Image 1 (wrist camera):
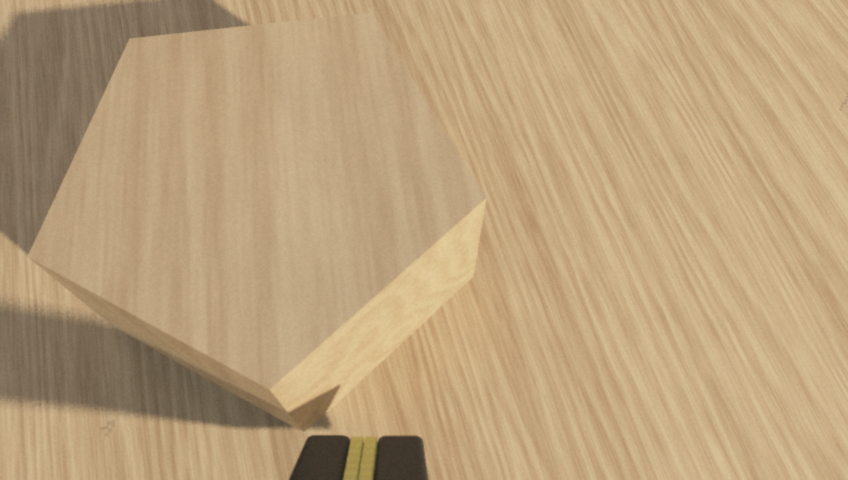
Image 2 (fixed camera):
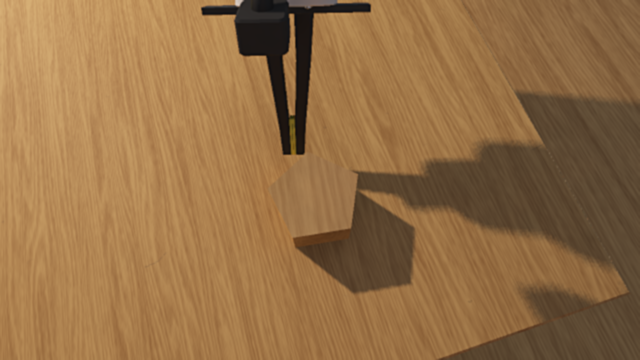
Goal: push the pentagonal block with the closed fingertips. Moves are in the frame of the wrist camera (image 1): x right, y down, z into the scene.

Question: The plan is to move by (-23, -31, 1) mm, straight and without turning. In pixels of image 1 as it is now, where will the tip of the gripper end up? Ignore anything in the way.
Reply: (230, 281)

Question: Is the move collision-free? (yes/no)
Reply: no

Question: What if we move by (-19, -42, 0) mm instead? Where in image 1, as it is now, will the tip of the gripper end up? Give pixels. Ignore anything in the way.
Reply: (253, 215)

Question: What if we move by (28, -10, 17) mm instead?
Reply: (515, 385)
